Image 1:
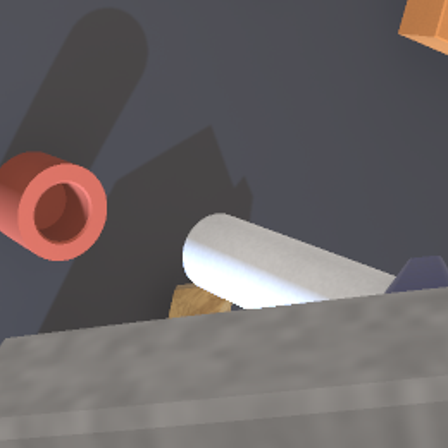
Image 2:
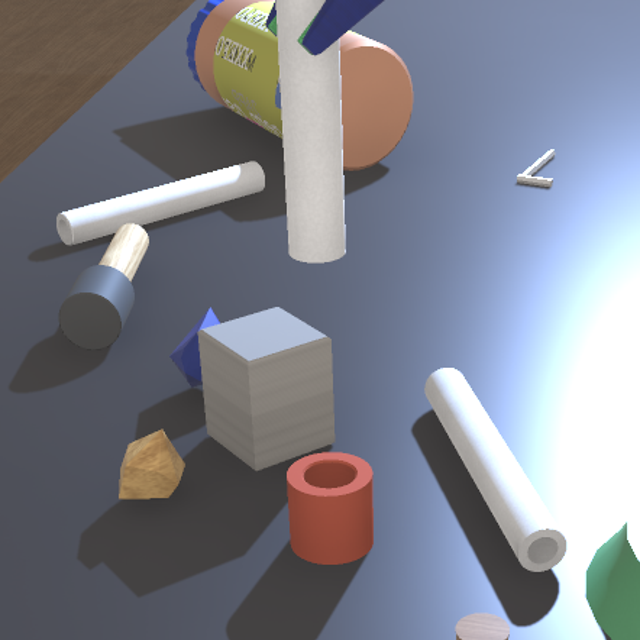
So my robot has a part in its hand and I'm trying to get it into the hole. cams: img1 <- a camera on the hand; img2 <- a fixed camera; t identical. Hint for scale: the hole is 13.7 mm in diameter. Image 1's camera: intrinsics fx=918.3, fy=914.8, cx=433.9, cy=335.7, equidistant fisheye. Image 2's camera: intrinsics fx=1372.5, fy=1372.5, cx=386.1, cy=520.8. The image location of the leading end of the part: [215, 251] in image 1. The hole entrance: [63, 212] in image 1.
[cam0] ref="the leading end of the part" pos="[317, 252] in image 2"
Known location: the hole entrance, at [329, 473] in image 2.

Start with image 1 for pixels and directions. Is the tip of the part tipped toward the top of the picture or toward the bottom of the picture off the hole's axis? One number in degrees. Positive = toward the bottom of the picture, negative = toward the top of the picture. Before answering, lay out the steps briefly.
Tip at [215, 251]
20 mm back along its center line: [284, 280]
If it were straight, that would be at [284, 280]
The difference has a component of 0.0 px toward the bottom of the picture
At about 6.45 px/mm, that's 0.0 / 6.45 = 0.0 mm
Its back end leans asin(0.0 / 20) = 0° that way
=> 0
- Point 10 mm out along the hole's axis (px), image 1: [80, 221]
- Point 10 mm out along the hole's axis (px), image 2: [328, 440]
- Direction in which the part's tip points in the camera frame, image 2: [0.01, 0.84, 0.54]
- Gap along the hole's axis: 63.6 mm
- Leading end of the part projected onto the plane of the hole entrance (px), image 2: [326, 484]
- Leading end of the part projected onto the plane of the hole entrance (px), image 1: [69, 188]
